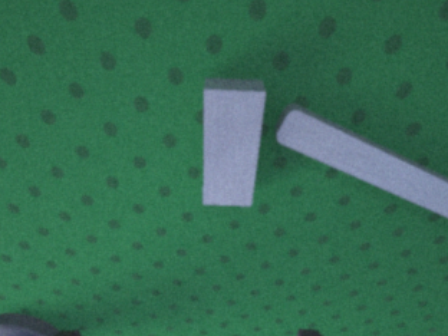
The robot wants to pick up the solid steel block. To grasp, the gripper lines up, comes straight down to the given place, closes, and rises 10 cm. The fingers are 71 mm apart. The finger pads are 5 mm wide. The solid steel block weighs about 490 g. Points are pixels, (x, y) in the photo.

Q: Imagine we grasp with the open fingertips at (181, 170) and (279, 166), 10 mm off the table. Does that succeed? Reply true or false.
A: true
